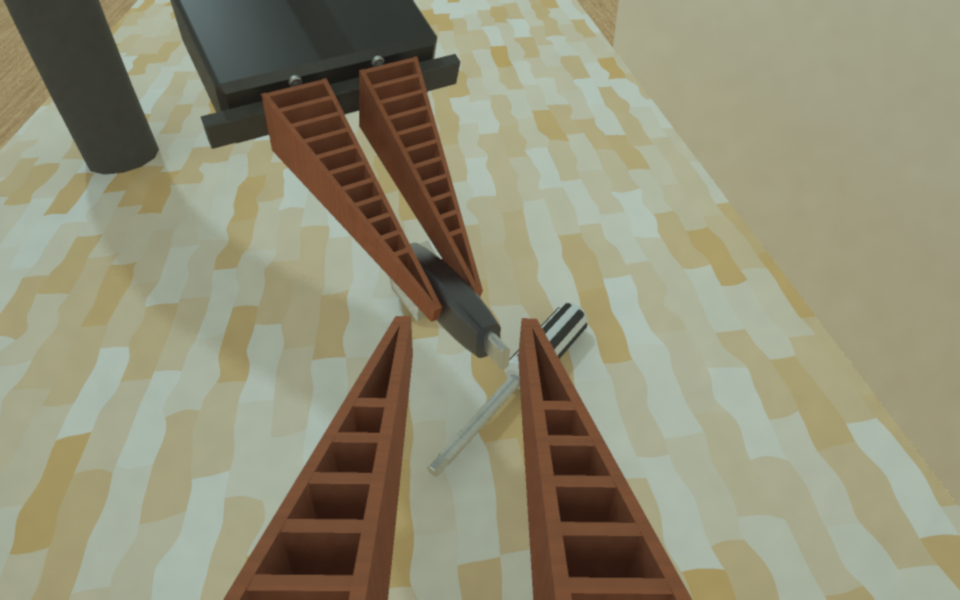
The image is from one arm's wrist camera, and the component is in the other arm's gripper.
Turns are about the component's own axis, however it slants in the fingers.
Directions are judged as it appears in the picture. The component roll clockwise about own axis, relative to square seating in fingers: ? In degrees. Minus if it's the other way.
7

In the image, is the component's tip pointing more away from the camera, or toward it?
Toward
